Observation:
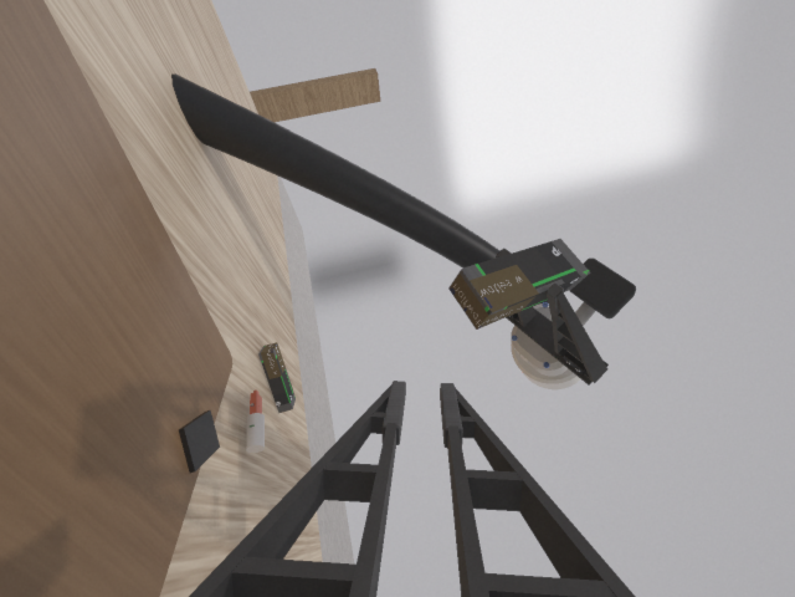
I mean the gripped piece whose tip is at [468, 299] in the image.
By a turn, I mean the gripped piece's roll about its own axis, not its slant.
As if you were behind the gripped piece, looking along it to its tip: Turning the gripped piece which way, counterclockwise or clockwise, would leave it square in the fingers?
Clockwise
